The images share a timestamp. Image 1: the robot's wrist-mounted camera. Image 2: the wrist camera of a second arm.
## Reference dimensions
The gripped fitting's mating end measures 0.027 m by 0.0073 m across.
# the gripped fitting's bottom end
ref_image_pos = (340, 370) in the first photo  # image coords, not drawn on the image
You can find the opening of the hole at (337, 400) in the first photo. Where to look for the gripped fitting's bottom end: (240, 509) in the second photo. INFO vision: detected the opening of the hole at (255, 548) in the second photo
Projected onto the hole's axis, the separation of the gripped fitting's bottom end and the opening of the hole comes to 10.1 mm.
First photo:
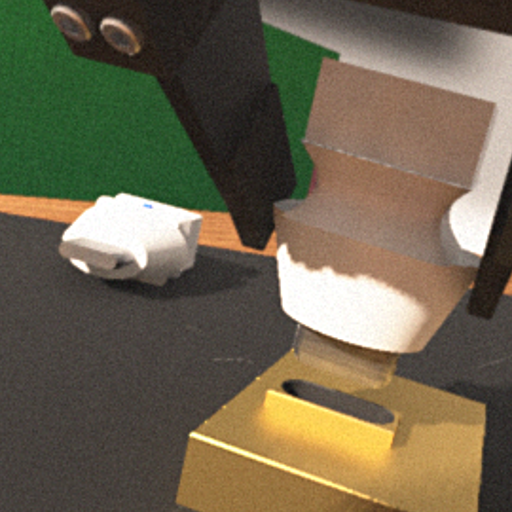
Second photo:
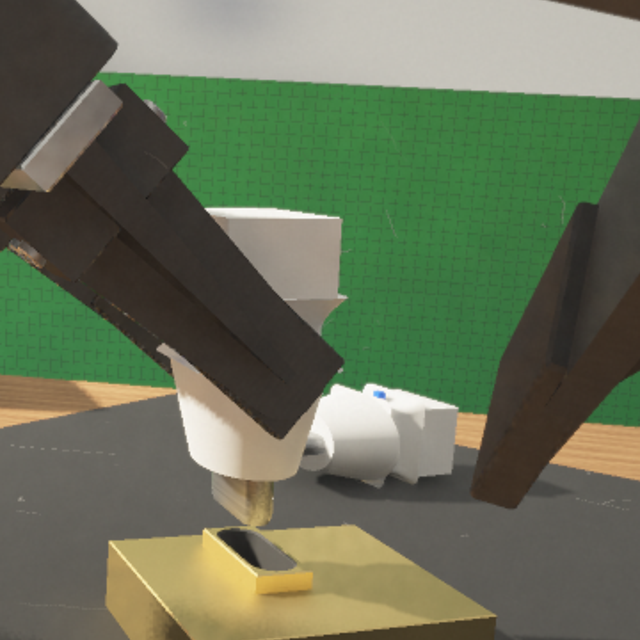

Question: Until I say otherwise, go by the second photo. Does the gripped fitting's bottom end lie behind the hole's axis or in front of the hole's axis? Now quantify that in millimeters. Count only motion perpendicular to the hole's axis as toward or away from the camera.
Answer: 1 mm in front

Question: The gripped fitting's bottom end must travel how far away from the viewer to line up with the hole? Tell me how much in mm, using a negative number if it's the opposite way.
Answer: 1

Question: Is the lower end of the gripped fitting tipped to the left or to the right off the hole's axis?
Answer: right

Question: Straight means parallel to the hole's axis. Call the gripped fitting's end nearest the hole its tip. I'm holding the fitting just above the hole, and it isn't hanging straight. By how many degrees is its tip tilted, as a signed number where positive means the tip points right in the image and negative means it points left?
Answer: 2°

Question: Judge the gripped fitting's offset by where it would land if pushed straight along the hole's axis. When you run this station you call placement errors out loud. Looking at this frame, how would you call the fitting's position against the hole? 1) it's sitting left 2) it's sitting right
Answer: 1

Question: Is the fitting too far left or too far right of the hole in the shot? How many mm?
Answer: Left, 4 mm

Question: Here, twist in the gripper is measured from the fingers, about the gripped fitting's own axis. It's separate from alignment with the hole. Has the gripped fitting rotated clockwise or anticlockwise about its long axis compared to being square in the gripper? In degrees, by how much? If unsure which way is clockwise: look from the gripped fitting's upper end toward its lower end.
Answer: 0°

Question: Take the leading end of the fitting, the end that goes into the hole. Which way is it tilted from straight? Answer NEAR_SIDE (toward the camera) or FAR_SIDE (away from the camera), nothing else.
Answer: FAR_SIDE

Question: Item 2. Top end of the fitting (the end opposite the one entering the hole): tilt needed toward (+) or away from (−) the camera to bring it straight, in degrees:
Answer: -2°
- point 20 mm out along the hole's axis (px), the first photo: (355, 330)
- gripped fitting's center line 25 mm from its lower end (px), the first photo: (364, 279)
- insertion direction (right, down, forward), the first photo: [-0.25, 0.95, 0.19]
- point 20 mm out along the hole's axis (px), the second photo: (261, 470)
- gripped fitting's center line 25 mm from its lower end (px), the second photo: (244, 410)
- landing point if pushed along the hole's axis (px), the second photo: (237, 548)
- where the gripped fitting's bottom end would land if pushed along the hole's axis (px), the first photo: (330, 406)

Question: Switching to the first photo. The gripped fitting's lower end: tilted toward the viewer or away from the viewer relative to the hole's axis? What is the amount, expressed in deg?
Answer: 3° away
